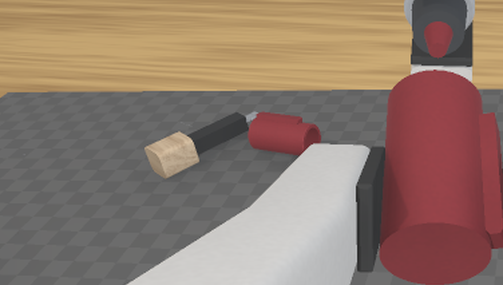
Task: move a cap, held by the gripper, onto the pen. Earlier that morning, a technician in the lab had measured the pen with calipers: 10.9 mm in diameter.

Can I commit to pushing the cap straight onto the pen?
No. Tilt the cap's back end 4° toward the camera, pivoting on its leading end. Then push it straight on.
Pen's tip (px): x=437, y=50
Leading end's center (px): x=434, y=104
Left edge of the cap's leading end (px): x=387, y=103
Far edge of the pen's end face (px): x=437, y=57
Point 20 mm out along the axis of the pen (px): x=434, y=123
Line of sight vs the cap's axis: 44°
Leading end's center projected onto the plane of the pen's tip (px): x=437, y=49
